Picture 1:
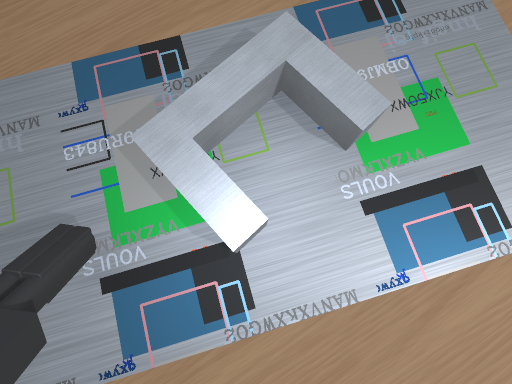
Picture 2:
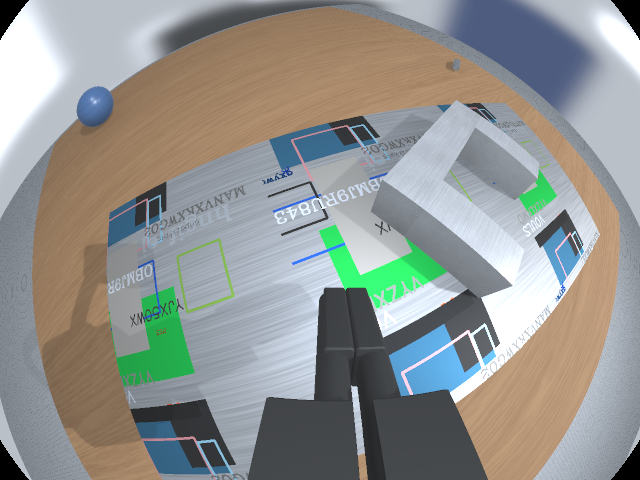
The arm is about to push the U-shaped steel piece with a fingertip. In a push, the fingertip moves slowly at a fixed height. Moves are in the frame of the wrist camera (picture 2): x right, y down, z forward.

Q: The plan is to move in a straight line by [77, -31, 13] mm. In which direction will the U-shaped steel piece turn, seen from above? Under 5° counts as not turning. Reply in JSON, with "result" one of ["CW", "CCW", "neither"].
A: {"result": "CCW"}

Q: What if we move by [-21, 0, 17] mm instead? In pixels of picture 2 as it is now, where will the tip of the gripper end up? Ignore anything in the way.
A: [300, 296]

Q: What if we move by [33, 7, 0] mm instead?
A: [411, 316]

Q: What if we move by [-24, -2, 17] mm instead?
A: [295, 292]
